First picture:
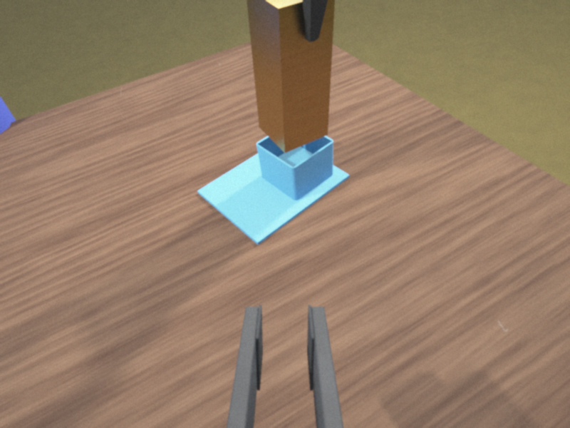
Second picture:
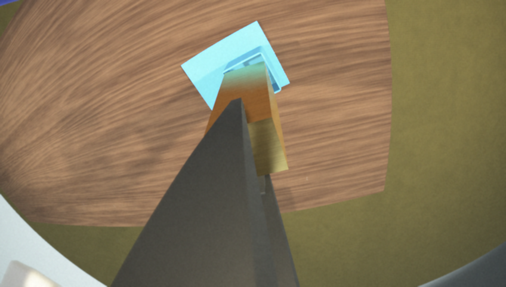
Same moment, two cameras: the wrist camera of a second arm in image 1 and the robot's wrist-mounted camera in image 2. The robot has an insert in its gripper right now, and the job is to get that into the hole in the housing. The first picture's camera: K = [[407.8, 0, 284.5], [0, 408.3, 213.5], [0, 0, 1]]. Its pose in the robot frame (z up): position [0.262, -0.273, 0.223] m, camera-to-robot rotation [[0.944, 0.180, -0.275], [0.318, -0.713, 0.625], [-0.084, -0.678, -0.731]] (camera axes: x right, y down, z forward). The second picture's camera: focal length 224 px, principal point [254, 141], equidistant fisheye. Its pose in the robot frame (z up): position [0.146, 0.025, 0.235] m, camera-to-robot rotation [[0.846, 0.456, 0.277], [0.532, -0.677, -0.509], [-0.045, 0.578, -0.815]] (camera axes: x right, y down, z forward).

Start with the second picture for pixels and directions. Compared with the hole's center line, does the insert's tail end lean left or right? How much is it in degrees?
right, 2.8°
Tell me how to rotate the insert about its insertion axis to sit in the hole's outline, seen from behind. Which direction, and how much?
Counterclockwise, 10.5 degrees
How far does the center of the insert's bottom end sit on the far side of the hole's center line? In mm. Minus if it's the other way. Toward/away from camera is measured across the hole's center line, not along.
0.1
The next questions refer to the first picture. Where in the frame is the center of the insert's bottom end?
[292, 131]
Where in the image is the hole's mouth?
[294, 142]
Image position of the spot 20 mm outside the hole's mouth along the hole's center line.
[292, 119]
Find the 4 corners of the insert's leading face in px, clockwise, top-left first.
[259, 127], [300, 111], [327, 134], [284, 153]
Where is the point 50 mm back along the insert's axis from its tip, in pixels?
[291, 66]
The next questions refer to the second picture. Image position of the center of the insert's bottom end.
[250, 85]
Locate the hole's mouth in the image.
[251, 81]
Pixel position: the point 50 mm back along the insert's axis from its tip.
[249, 112]
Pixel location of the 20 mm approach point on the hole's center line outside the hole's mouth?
[250, 88]
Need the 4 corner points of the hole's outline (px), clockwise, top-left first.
[222, 73], [260, 53], [280, 89], [243, 106]
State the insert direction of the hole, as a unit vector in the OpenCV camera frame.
[0.05, -0.58, 0.81]
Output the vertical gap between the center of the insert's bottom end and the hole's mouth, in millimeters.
10.6 mm
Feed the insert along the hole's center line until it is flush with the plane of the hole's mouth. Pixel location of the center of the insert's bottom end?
[251, 81]
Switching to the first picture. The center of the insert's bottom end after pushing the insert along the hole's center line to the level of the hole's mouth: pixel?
[293, 142]
